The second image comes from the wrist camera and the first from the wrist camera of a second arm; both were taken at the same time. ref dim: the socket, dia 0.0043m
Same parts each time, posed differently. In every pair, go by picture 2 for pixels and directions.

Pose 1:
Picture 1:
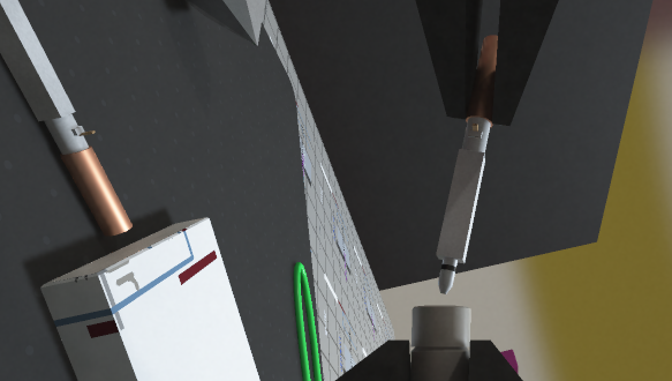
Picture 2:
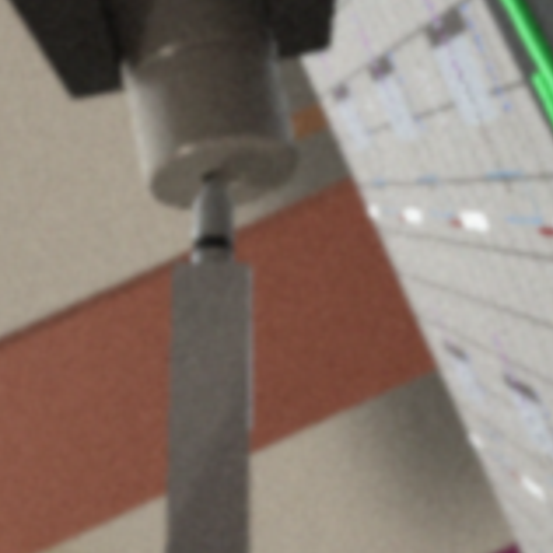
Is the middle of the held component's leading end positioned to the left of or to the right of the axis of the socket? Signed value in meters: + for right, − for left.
-0.001
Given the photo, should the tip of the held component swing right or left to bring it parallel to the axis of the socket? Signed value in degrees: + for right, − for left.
-10.9
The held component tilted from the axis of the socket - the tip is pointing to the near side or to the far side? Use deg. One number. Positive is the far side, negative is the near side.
-1.2
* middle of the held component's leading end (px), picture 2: (214, 183)
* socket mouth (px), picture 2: (223, 177)
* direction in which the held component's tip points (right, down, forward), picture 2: [-0.01, -0.95, 0.31]

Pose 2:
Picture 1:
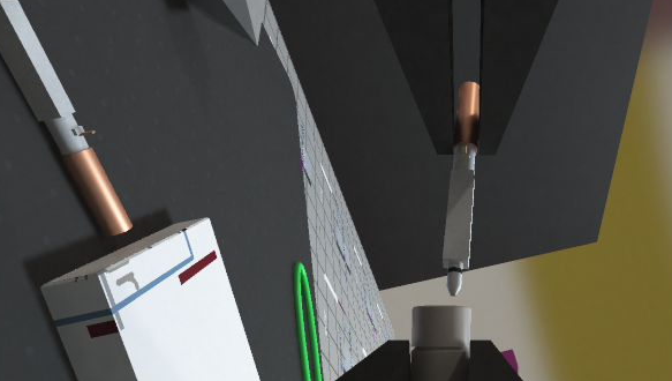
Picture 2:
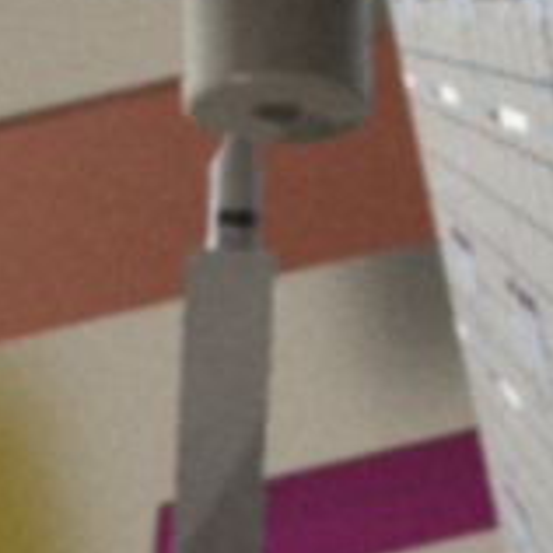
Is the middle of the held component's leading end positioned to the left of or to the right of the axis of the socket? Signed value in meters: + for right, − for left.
-0.003
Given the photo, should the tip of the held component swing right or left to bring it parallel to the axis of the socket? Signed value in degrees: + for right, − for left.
-2.7
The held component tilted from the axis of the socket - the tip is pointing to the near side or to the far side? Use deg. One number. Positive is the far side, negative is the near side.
-16.9
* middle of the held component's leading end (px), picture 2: (238, 136)
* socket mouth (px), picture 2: (277, 113)
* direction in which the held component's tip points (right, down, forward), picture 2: [0.05, -1.00, -0.07]

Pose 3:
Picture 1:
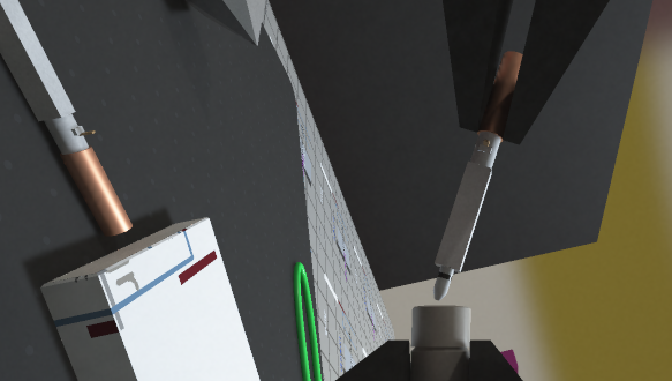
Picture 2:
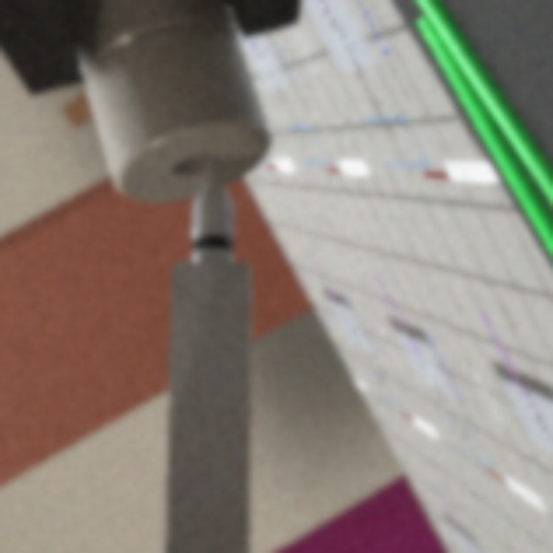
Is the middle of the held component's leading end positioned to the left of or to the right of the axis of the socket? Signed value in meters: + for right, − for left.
0.001
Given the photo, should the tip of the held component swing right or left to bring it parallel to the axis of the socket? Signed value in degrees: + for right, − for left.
-17.1
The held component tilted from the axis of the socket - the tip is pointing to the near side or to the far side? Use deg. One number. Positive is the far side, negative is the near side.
2.6
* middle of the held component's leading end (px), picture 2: (214, 183)
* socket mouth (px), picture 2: (195, 166)
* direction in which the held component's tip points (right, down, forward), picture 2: [-0.01, -0.95, 0.31]

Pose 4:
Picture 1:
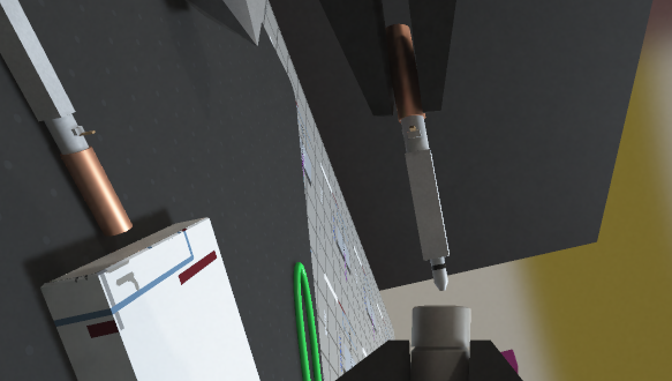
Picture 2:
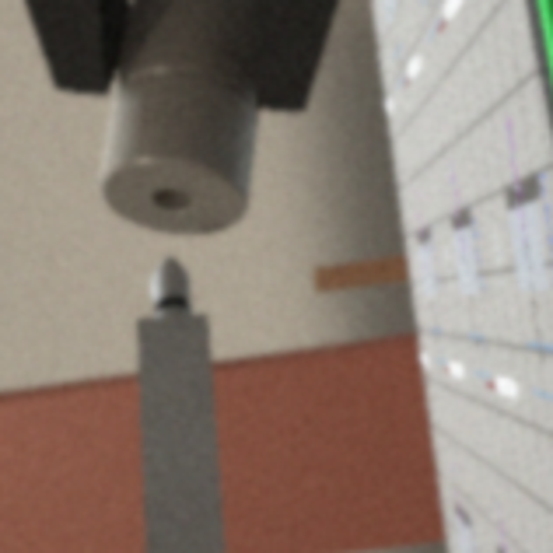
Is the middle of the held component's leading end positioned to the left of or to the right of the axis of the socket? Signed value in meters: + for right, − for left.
0.001
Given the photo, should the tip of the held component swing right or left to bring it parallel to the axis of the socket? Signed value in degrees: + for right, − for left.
9.0
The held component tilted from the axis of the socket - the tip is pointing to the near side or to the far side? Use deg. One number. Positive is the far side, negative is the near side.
11.6
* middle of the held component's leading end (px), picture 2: (170, 261)
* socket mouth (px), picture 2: (173, 200)
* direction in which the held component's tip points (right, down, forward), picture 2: [-0.11, -0.82, 0.56]

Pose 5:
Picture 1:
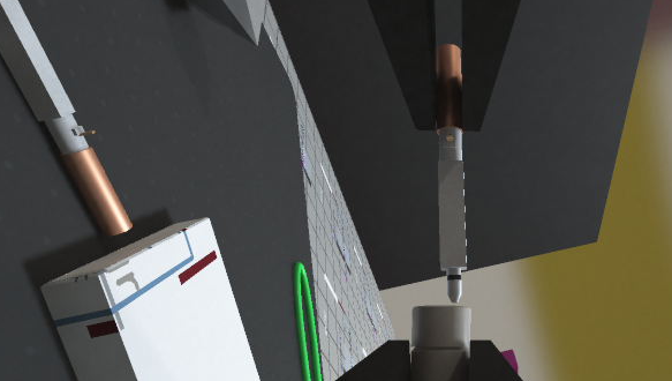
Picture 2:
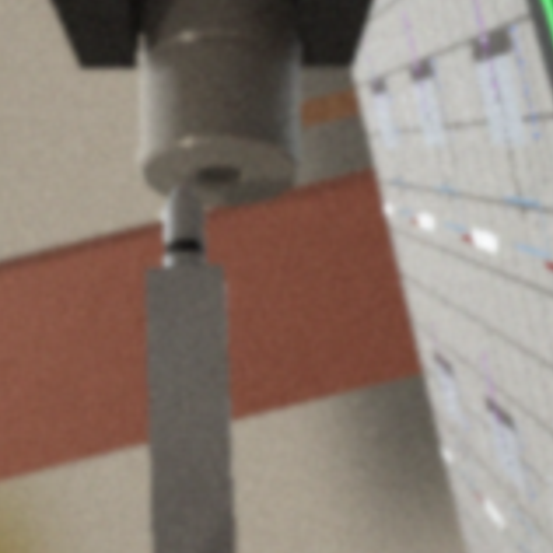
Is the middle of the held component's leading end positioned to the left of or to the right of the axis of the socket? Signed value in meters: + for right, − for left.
-0.003
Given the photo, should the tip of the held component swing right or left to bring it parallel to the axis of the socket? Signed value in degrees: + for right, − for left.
2.2
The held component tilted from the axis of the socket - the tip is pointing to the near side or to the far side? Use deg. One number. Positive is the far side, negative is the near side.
0.9
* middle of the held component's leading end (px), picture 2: (183, 188)
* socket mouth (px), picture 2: (220, 176)
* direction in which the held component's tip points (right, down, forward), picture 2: [-0.06, -0.94, 0.32]

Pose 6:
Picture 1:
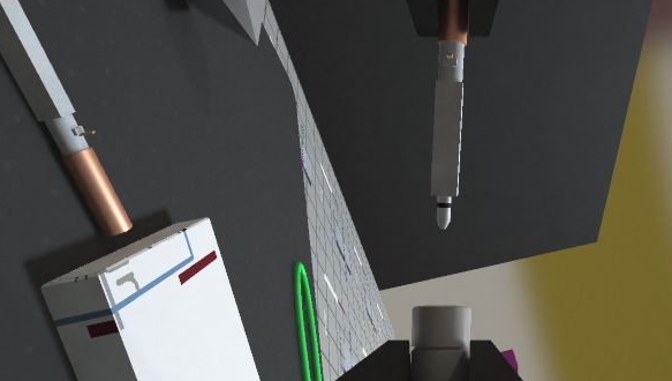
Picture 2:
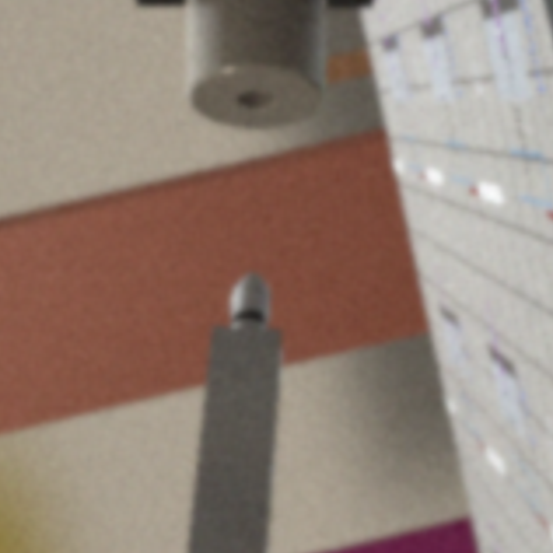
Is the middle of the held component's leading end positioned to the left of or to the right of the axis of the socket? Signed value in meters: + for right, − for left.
0.000
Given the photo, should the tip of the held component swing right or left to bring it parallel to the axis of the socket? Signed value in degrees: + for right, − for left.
-3.7
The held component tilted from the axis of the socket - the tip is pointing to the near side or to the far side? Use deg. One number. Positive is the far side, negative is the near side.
20.9
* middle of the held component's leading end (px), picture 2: (253, 277)
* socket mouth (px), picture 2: (255, 101)
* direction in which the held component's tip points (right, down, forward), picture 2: [0.04, -0.79, 0.61]
